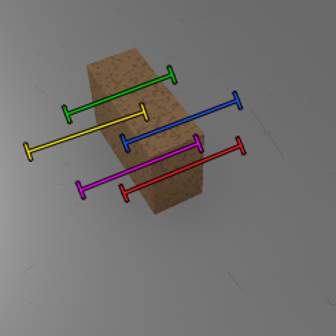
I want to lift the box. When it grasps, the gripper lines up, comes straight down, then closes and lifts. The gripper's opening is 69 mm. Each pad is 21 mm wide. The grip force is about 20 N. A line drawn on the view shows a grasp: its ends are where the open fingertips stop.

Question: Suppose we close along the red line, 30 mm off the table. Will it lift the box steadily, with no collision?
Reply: Yes.
